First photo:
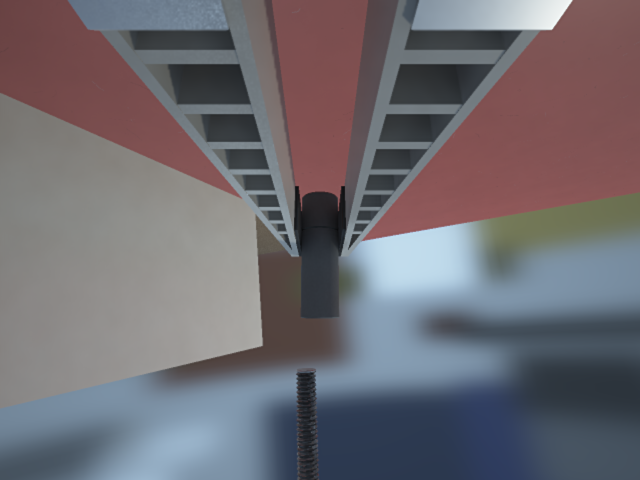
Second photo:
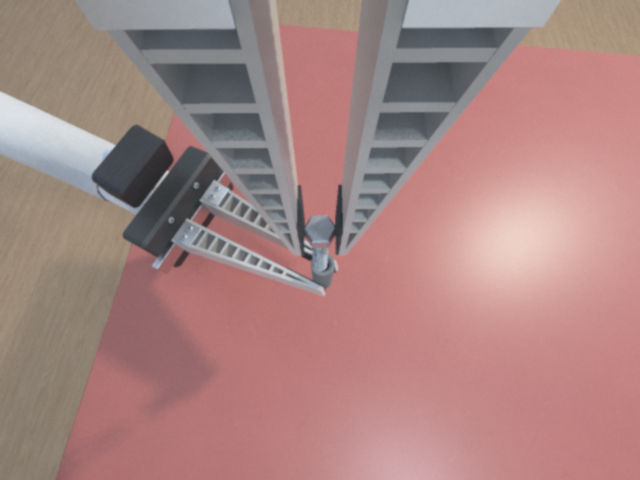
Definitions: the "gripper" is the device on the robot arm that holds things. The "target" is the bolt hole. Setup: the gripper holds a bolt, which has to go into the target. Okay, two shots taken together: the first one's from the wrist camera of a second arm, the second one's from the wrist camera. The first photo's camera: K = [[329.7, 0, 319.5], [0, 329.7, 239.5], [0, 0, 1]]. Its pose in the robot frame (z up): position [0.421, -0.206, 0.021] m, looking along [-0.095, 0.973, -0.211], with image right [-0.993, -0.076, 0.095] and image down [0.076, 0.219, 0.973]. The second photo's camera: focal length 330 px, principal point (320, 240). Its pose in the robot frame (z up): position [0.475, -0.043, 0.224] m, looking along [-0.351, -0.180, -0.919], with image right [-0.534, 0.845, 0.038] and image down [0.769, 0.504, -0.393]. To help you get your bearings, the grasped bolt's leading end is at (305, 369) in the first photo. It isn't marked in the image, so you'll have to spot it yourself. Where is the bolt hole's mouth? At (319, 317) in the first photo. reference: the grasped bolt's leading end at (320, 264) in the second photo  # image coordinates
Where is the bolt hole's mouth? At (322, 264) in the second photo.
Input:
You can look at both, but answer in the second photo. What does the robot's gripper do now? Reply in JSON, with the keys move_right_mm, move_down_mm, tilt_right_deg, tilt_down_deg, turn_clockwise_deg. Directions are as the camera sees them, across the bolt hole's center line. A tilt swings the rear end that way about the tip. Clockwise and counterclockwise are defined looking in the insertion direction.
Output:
{"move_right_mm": 1.6, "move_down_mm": -5.3, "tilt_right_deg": 0, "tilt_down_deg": 2, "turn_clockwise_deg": 0}
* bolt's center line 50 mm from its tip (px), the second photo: (320, 233)
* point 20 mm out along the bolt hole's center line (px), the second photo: (322, 255)
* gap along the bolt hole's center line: 20 mm
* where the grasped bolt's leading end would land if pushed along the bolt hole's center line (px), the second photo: (320, 272)
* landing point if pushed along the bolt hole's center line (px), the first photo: (306, 317)
